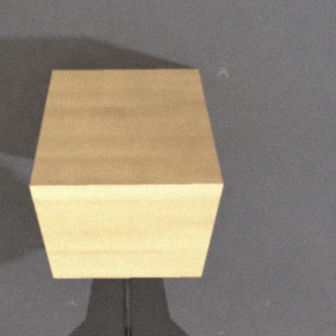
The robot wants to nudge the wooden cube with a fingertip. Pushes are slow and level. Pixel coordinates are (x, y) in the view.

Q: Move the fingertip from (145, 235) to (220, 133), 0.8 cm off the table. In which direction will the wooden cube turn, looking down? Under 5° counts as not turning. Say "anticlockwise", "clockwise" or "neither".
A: anticlockwise
